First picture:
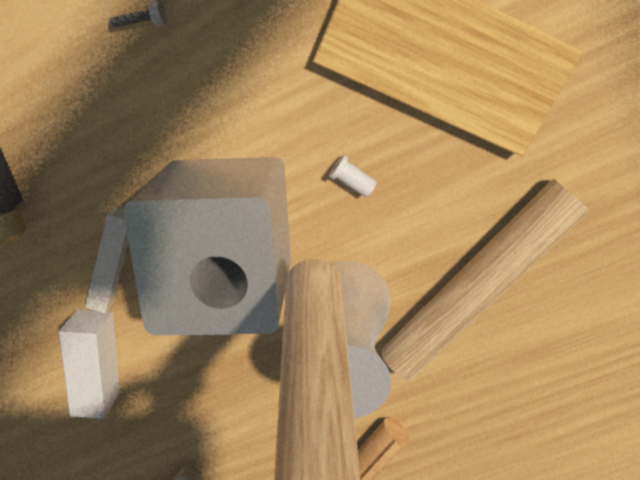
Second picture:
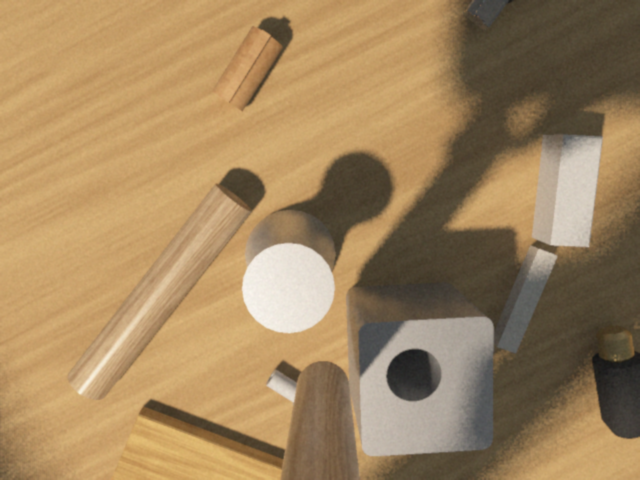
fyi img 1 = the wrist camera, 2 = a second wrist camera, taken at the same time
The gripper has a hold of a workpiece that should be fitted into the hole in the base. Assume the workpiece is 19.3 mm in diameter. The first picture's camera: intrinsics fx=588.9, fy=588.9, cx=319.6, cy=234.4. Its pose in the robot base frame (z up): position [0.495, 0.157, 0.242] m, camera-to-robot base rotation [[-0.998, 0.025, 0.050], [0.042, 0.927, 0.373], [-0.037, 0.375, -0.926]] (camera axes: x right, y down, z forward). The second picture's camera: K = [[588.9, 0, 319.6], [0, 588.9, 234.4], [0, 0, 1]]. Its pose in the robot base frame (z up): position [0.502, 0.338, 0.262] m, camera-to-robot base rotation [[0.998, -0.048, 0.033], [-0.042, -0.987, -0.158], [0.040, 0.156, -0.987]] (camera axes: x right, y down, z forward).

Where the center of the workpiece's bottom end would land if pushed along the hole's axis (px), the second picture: (322,383)
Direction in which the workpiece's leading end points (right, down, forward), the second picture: [0.01, -0.06, 1.00]
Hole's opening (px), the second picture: (413,375)
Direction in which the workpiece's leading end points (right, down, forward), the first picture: [-0.02, -0.47, 0.88]
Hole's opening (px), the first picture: (218,283)
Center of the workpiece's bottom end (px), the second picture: (323,386)
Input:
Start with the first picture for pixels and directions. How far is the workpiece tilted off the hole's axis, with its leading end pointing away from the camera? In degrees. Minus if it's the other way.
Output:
-5
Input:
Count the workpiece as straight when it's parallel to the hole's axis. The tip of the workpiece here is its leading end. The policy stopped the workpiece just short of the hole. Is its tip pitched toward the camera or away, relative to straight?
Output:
Its tip is pitched toward the camera.
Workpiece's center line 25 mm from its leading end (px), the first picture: (314,326)
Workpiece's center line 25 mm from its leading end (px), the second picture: (322,410)
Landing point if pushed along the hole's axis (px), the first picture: (314,278)
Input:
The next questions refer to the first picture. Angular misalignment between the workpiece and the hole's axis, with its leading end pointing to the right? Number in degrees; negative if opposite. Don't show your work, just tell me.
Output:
-5
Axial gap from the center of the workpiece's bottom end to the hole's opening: 3 mm
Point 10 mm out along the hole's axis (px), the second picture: (419,386)
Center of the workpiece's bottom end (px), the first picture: (313,282)
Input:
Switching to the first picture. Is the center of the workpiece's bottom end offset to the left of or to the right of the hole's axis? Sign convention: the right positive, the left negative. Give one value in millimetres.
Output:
+32
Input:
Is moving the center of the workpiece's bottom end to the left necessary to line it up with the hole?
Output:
Yes
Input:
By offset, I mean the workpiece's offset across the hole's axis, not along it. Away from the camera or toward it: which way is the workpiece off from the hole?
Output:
toward
